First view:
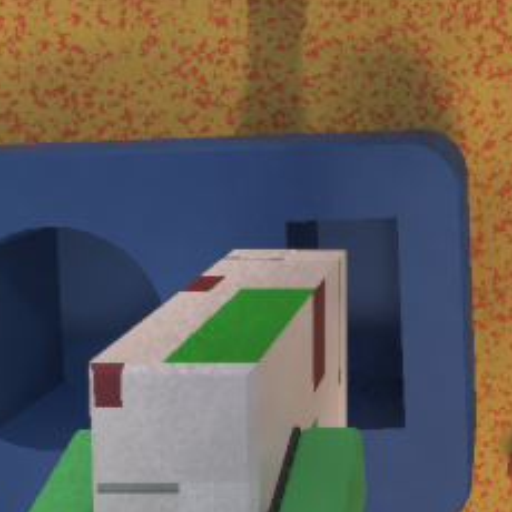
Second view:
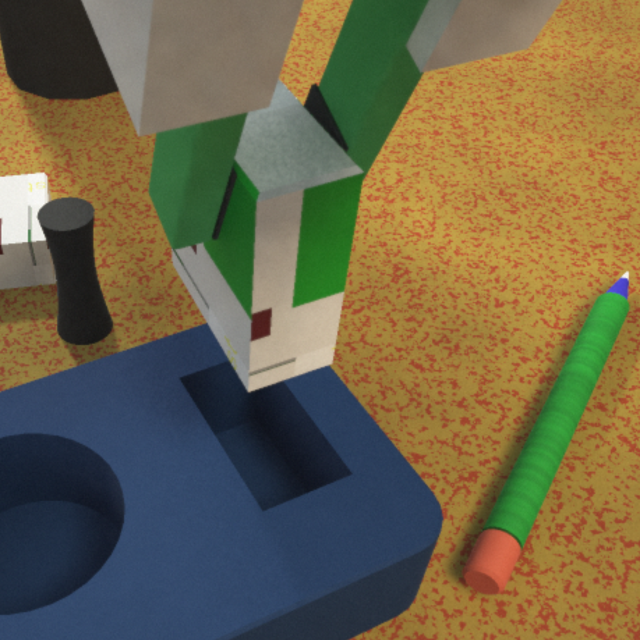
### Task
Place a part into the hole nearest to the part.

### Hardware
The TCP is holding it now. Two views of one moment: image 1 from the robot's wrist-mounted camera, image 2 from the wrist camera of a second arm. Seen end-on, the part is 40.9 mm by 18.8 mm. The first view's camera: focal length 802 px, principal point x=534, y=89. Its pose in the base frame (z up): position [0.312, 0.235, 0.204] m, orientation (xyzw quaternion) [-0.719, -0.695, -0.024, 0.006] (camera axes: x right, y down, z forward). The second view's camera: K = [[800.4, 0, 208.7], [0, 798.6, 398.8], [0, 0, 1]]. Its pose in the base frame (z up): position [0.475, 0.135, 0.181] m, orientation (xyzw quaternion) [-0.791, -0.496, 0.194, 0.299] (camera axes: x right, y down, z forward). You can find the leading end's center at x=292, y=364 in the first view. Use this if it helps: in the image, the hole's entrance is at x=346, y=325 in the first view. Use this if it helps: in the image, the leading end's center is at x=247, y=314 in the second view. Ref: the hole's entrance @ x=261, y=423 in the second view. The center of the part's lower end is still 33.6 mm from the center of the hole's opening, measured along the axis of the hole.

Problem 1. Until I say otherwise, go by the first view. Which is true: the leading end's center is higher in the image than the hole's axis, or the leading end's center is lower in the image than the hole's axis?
Higher
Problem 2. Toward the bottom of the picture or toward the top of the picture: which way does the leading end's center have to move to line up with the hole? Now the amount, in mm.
Down, 4.0 mm
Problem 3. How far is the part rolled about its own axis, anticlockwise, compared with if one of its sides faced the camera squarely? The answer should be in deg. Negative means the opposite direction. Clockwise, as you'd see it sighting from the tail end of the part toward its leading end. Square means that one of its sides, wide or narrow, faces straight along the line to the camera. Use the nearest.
+33.3
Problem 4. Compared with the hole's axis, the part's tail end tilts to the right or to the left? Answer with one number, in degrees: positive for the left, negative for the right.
+1.4
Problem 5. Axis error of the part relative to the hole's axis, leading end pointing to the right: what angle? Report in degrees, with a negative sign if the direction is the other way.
+1.4
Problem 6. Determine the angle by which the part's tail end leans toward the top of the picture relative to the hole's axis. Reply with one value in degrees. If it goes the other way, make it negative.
-3.0
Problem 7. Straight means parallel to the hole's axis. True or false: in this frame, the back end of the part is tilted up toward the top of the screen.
False
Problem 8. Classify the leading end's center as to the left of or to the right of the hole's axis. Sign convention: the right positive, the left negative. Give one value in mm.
-2.7
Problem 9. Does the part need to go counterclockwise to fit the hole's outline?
Yes
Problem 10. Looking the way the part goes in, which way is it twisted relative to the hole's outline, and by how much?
Clockwise, 2.6°
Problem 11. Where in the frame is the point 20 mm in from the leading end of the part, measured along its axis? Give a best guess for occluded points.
x=254, y=421
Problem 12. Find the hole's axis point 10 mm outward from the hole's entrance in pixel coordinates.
x=336, y=341
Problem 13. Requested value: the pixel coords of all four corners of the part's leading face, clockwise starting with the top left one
x=242, y=253, x=341, y=254, x=342, y=472, x=245, y=472
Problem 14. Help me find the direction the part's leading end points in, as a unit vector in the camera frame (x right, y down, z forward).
[-0.02, -0.08, 1.00]
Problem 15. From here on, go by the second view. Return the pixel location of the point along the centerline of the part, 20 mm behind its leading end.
x=250, y=242
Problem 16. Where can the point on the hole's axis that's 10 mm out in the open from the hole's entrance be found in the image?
x=262, y=396
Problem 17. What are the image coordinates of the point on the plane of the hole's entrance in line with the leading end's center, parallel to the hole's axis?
x=244, y=415
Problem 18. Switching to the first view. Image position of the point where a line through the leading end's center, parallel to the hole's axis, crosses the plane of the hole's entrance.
x=333, y=306
